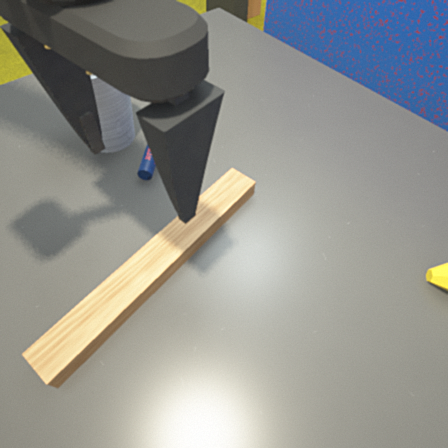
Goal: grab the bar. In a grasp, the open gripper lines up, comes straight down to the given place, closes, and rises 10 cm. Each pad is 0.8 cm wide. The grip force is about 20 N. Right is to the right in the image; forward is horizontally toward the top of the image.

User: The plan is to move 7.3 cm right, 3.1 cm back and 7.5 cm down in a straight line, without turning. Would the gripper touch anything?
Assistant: Yes.
